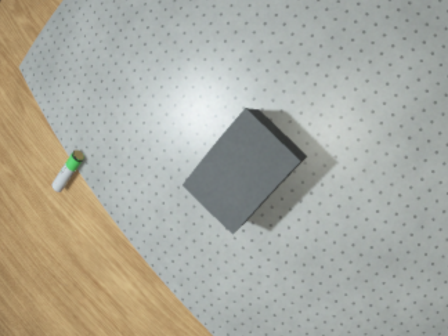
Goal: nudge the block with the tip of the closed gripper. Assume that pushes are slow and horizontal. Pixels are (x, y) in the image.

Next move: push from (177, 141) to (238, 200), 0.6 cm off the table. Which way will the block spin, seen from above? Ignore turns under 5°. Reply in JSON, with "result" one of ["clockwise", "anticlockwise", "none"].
{"result": "anticlockwise"}
